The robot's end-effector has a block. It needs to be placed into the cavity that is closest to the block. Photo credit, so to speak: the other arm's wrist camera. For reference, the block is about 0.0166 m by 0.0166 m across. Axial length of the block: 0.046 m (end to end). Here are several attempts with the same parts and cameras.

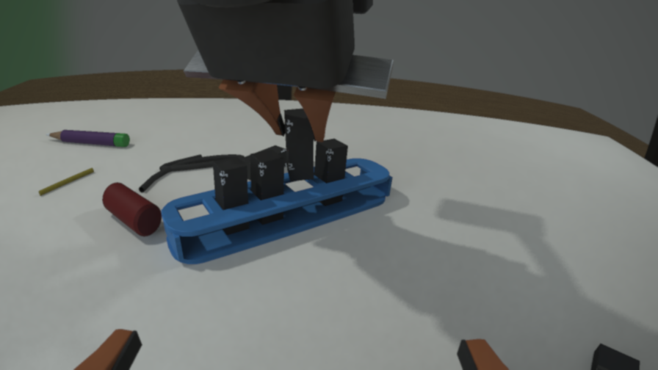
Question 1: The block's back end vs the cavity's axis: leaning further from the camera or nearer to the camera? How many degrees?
Nearer, 7°
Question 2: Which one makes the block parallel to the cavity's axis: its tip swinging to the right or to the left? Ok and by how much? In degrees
Left, 4°
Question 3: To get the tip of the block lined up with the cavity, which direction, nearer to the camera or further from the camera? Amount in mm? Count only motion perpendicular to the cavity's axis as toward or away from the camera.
Further, 0.1 mm
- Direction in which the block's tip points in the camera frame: [-0.01, 0.83, 0.56]
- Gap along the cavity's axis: 6.6 mm

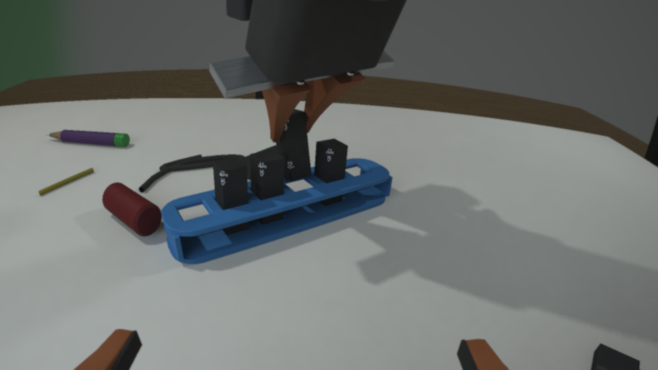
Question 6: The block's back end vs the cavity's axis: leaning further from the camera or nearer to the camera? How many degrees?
Further, 3°
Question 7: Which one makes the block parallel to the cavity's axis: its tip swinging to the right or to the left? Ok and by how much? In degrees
Left, 9°
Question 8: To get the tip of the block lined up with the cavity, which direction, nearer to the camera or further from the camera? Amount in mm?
Nearer, 5.3 mm
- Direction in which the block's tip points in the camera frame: [0.08, 0.90, 0.42]
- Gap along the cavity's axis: 3.5 mm

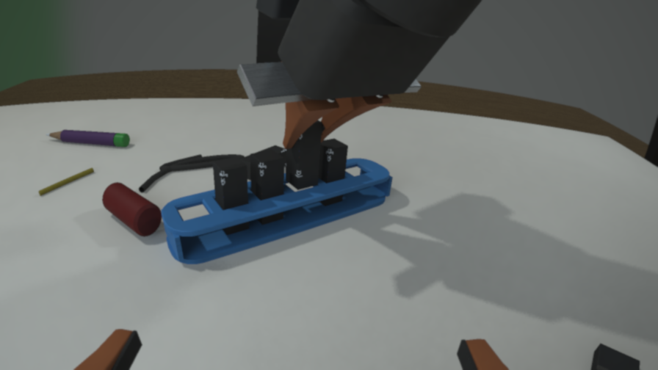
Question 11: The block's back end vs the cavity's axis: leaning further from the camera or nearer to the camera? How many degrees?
0°
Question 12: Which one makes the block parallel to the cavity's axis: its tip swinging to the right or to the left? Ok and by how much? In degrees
0°
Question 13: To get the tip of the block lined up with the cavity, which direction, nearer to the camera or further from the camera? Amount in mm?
Further, 1.9 mm
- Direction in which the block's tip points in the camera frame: [-0.08, 0.89, 0.45]
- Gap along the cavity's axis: 0.7 mm

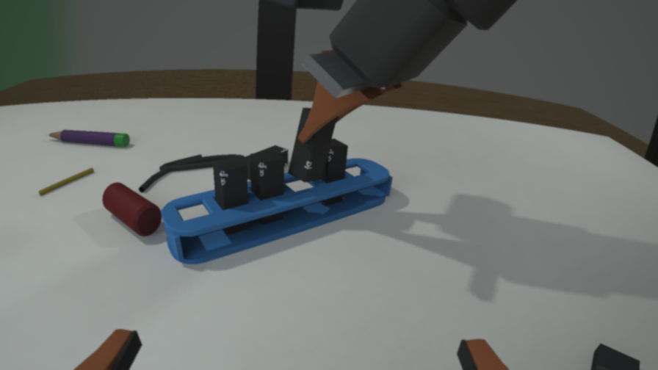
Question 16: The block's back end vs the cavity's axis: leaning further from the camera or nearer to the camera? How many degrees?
Further, 7°
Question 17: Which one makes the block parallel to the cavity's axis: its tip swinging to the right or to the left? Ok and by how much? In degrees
Right, 10°
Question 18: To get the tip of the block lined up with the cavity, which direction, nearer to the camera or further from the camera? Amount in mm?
Further, 7.4 mm
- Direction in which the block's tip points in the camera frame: [-0.24, 0.91, 0.33]
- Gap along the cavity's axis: 8.4 mm
